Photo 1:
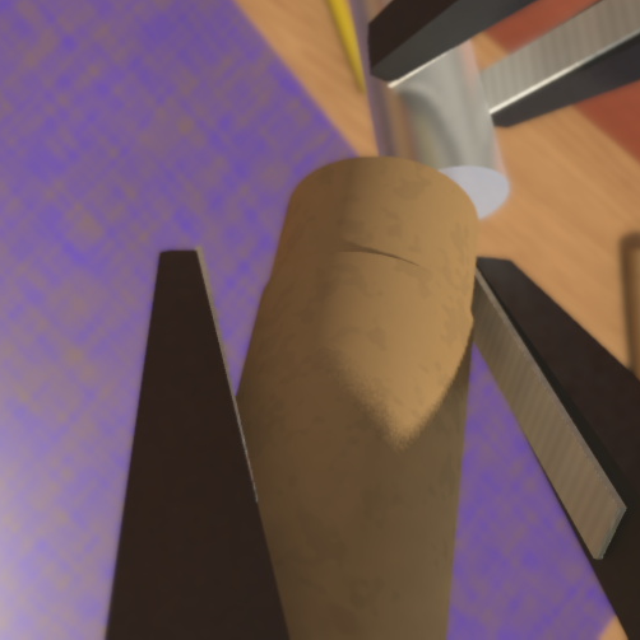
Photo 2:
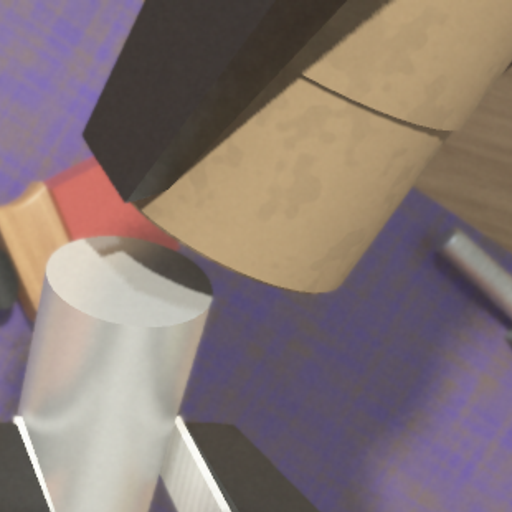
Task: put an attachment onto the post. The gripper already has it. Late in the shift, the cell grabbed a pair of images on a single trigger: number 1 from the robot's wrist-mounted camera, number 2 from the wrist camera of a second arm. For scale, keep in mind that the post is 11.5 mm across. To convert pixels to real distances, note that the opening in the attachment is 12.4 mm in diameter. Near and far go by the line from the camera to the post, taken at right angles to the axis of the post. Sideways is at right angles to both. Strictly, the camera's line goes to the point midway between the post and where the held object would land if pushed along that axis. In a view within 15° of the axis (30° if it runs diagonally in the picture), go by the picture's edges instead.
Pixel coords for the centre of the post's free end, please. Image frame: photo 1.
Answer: (447, 199)
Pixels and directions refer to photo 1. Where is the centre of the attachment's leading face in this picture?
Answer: (379, 220)
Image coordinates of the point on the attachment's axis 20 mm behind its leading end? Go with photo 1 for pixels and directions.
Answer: (351, 386)
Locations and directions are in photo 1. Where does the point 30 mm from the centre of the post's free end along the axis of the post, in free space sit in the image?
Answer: (514, 489)
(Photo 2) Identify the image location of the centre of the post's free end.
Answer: (128, 279)
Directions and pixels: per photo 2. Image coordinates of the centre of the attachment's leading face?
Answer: (223, 220)
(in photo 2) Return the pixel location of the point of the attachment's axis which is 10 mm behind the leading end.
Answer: (306, 90)
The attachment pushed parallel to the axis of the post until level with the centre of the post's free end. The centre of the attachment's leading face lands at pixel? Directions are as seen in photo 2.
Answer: (212, 256)
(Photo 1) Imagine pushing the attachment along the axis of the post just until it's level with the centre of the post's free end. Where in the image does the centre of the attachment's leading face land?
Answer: (375, 195)
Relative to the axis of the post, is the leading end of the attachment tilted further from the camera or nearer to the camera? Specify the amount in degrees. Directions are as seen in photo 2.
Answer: 10° nearer
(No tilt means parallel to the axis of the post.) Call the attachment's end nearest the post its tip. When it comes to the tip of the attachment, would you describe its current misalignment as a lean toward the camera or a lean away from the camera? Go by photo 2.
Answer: Toward
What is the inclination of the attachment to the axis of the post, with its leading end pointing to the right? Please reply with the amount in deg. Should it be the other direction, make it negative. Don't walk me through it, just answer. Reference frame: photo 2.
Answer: -16
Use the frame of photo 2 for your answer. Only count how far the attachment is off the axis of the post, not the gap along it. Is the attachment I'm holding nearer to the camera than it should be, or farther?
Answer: It's farther than it should be.
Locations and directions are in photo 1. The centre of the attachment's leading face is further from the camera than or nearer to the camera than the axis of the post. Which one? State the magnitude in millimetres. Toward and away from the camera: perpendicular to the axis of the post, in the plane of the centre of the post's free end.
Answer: 3.5 mm nearer
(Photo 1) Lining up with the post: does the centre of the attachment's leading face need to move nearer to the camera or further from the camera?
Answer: further
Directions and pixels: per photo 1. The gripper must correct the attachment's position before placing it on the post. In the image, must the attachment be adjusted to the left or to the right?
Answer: To the right
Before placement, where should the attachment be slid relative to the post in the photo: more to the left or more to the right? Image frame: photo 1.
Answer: It should be slid more to the right.
